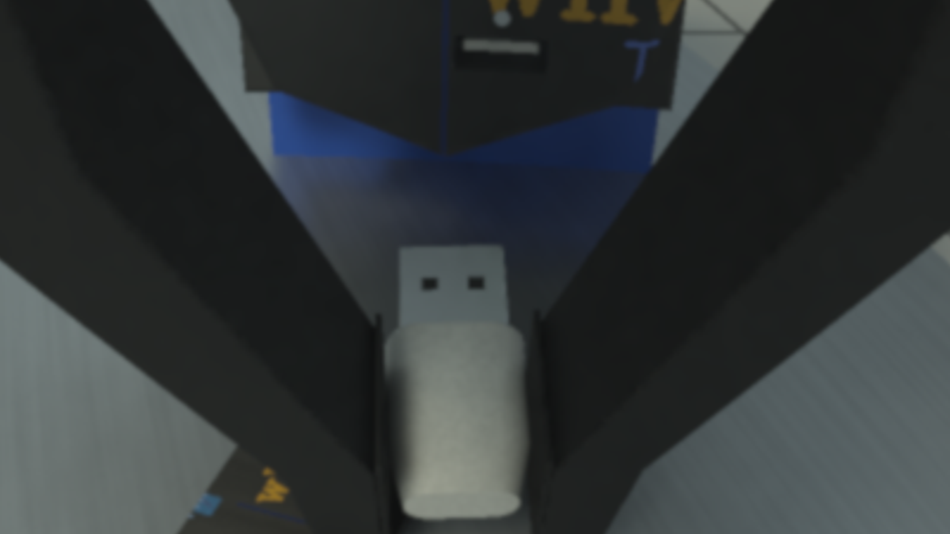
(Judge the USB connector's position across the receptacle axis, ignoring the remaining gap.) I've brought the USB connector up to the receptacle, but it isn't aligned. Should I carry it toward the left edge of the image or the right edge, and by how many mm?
The right edge, 3.3 mm

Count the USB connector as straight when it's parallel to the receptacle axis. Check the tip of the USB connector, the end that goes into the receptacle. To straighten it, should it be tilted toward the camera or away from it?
Away from it

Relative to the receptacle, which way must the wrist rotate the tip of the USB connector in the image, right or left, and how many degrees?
Right, 7 degrees

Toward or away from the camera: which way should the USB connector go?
Toward the camera

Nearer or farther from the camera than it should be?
farther
